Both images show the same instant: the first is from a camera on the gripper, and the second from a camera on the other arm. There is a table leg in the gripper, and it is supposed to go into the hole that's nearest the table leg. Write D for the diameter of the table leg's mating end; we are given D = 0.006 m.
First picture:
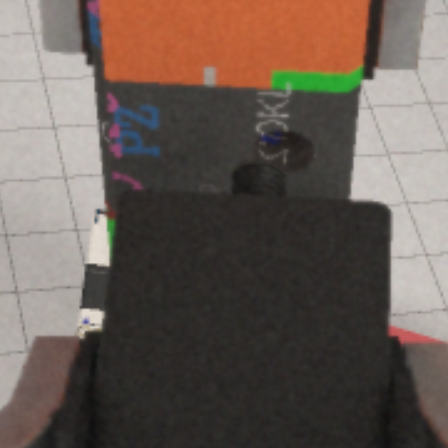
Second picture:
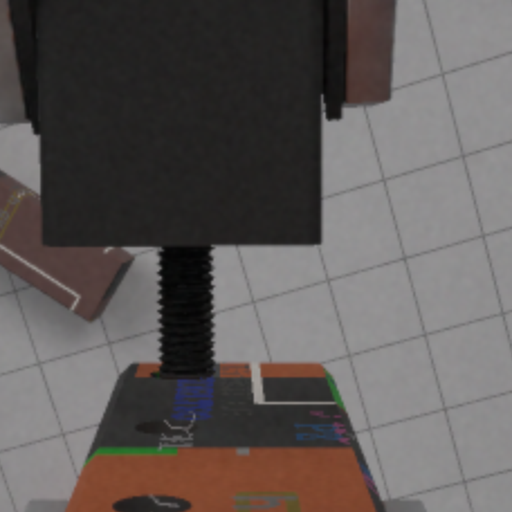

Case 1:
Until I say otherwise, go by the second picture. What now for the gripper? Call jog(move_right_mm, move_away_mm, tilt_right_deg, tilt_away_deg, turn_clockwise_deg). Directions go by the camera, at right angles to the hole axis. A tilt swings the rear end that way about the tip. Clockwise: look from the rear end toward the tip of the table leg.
jog(-2.2, 2.5, 0, 0, 0)
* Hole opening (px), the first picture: (283, 152)
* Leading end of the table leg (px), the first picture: (259, 176)
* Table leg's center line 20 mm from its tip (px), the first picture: (249, 328)
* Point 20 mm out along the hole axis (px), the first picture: (274, 296)
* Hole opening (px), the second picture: (166, 427)
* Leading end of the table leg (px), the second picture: (187, 374)
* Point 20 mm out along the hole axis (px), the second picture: (163, 234)
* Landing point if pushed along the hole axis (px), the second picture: (187, 432)
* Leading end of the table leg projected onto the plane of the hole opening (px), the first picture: (262, 135)
